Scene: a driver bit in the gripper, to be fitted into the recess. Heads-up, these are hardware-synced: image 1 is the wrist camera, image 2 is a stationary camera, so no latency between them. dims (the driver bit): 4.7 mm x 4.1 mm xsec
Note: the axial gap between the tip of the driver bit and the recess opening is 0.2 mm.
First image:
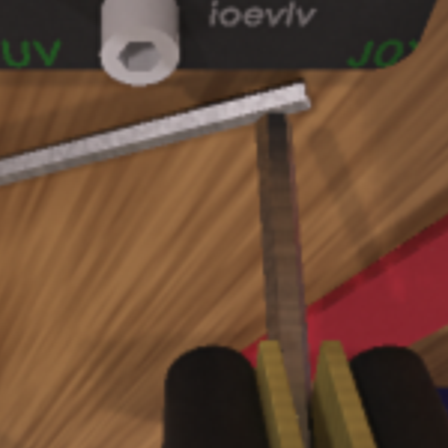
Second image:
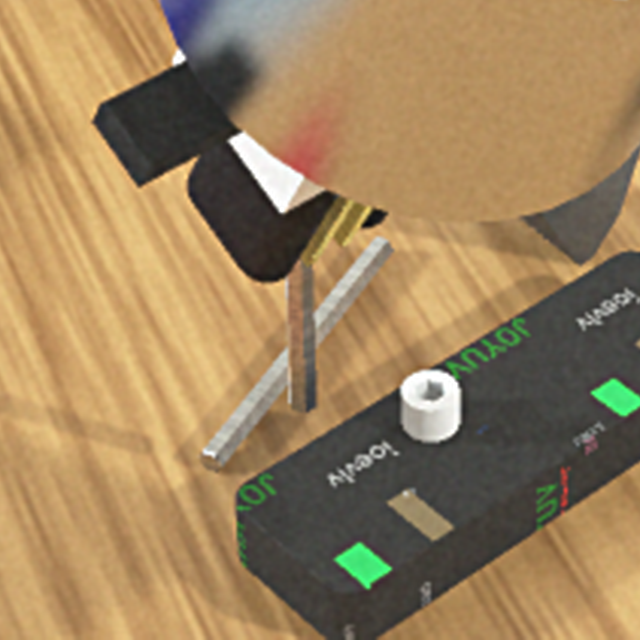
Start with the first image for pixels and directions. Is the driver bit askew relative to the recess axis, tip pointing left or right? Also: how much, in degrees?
1 deg right

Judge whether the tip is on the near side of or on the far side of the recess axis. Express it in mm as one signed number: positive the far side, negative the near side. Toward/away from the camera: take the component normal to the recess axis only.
12.9

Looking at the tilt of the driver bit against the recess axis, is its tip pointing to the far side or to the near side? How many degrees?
0 deg

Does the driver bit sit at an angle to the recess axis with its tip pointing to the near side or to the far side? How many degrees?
0 deg
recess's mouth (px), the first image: [139, 57]
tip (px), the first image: [273, 120]
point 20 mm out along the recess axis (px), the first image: [141, 201]
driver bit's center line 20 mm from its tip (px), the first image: [282, 255]
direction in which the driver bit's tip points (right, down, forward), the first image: [0.01, -0.93, 0.37]
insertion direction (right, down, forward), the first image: [0.00, -0.93, 0.37]
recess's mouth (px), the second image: [430, 390]
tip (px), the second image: [303, 404]
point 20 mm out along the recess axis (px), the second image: [428, 293]
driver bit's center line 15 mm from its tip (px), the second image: [301, 332]
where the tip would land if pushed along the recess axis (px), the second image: [303, 405]
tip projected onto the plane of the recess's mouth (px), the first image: [273, 119]

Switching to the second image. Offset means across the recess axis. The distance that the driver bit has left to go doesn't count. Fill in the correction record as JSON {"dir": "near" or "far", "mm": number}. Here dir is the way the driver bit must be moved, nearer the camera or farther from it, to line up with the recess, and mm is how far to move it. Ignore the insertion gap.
{"dir": "far", "mm": 2.6}

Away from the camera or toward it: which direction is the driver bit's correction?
Away from the camera.

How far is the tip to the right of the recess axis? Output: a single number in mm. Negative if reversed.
-20.2
